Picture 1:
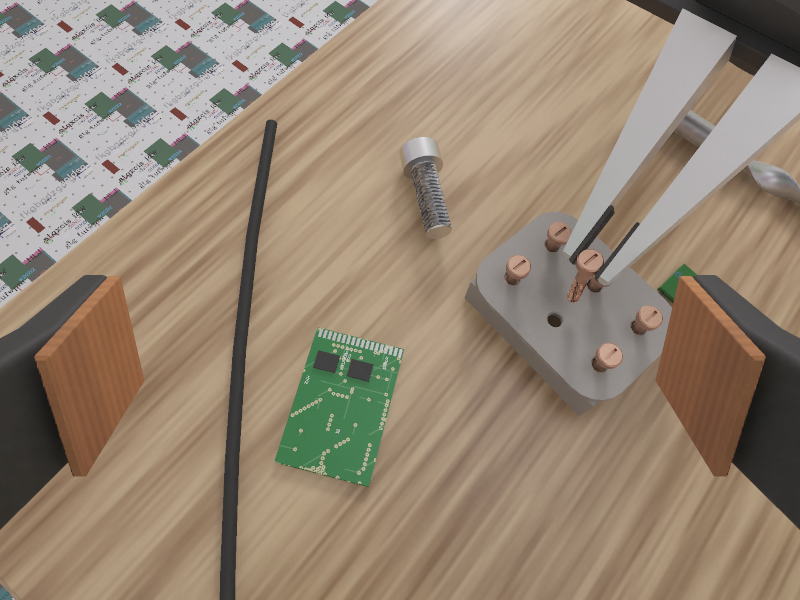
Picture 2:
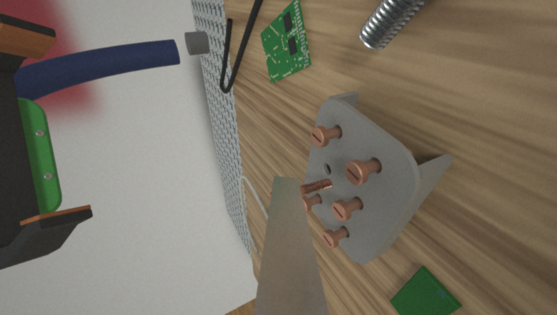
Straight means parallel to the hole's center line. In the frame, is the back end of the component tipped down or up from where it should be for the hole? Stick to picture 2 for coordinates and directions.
up
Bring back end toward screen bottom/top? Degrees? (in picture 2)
Toward screen bottom, 6°
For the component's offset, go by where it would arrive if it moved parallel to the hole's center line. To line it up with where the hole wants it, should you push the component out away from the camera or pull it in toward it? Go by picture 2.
Push out
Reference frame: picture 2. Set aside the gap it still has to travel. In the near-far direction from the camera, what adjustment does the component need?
Move it farther from the camera.
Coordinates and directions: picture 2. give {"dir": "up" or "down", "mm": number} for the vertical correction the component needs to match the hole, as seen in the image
{"dir": "up", "mm": 7.0}
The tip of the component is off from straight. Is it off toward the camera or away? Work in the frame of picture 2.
away
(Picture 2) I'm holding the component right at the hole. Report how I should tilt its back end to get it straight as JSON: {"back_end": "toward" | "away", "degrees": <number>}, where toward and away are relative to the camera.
{"back_end": "away", "degrees": 3}
